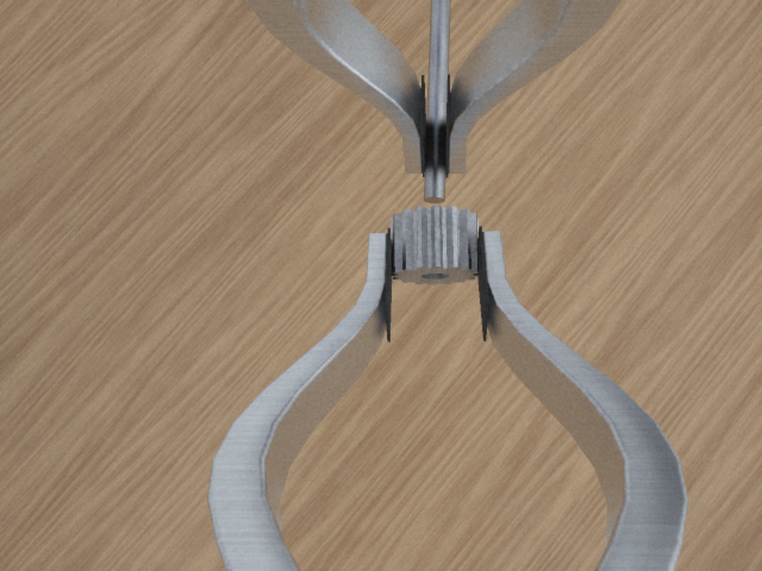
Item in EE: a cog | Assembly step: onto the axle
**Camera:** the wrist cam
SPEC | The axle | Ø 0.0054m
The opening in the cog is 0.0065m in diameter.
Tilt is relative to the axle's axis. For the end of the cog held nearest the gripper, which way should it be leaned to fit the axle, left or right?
left
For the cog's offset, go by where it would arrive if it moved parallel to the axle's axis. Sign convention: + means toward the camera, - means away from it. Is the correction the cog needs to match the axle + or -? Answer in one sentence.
The correction is -.
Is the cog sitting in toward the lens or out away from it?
in
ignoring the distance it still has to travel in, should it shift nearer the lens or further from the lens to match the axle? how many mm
further from the lens, 3.3 mm
